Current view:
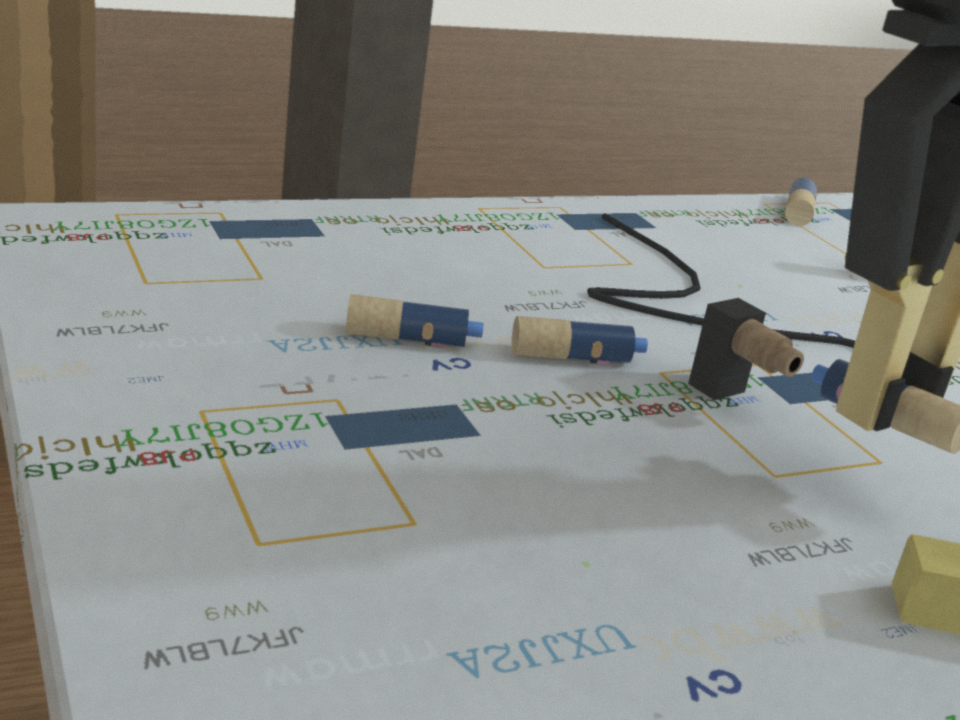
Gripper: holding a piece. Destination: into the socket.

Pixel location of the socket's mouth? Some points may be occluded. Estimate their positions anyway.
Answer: (794, 364)
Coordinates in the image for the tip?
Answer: (815, 372)
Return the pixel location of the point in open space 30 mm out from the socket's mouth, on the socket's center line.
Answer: (862, 403)
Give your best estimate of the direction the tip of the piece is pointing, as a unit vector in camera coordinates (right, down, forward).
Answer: [-0.72, -0.36, 0.60]
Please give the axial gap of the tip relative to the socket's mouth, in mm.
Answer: 17.1 mm
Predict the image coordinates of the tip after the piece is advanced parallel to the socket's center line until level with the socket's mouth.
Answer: (777, 350)
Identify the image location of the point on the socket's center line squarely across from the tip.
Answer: (832, 386)
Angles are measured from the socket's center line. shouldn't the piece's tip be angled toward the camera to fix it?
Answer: no
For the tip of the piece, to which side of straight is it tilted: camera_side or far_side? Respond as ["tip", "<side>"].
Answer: ["tip", "camera_side"]
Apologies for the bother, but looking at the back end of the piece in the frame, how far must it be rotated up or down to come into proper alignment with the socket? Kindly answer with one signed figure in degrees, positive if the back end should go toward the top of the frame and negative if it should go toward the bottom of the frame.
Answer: -7.0°
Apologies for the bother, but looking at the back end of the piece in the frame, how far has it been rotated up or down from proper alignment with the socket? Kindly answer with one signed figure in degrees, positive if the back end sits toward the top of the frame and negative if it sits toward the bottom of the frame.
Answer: +7.0°
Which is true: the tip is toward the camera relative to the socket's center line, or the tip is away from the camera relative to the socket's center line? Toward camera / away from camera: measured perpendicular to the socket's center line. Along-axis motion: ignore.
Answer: toward
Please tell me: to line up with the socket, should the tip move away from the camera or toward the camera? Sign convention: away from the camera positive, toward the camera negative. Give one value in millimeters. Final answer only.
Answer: 14.7
